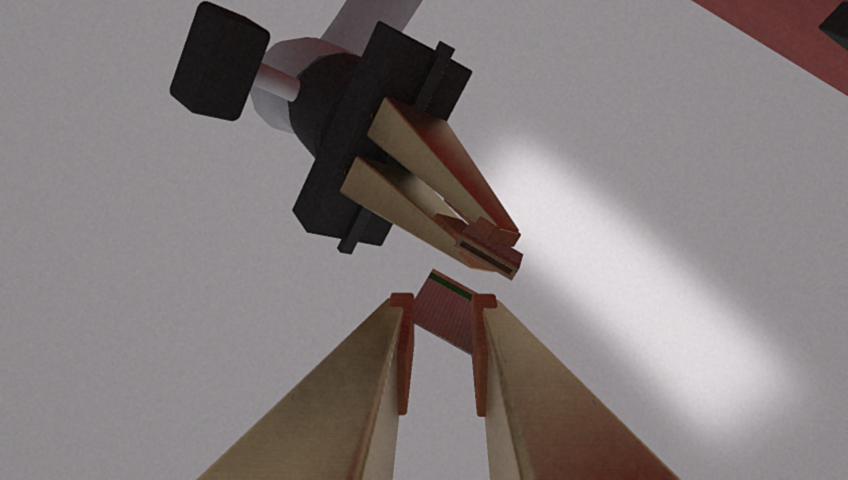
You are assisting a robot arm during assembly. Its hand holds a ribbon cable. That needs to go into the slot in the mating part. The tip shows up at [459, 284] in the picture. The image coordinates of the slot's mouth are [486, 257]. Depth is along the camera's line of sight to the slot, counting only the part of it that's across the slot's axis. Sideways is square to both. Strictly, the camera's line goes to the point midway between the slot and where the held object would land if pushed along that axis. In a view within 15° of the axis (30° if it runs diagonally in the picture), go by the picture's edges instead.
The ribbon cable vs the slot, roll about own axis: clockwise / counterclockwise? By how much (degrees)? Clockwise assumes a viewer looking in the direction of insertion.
counterclockwise, 1°
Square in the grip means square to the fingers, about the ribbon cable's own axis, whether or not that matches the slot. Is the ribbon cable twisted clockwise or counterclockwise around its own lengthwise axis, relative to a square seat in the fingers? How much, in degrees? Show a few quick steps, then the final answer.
Across its tip, its midline runs from [432, 269] to [485, 299]
Square in the fingers, that would run from [429, 282] to [489, 286]
So it's rolled about 27° clockwise
=> clockwise, 27°
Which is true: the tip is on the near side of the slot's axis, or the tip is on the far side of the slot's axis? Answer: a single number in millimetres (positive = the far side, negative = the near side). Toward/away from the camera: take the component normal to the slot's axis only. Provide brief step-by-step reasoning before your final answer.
Tip at [459, 284], slot at [486, 257]
Gap along the axis ≈ 26.5 mm
Pushed straight in, it lands at [470, 264]
Its miss has a component of 13.7 px to the far side
Scale that way ≈ 2.36 px/mm
Offset = 13.7 / 2.36 = 5.8 mm
=> 5.8
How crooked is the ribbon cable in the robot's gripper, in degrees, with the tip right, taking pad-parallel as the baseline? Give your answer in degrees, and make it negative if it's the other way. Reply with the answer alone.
9
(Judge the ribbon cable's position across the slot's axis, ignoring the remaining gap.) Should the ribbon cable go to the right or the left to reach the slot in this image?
The right
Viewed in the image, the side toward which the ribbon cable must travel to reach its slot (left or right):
Right
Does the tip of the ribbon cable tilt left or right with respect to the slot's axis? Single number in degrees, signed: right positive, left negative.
-3
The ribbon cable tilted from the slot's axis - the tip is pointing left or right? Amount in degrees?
left, 3°
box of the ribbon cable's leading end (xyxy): [431, 268, 486, 300]
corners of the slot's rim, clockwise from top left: [462, 240], [512, 269], [509, 274], [459, 245]
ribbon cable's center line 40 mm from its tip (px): [440, 328]
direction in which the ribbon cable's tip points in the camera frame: [0.19, -0.23, 0.95]
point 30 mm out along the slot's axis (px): [474, 279]
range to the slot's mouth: 22.1 cm
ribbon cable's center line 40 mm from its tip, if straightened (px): [434, 325]
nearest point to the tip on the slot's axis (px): [476, 276]
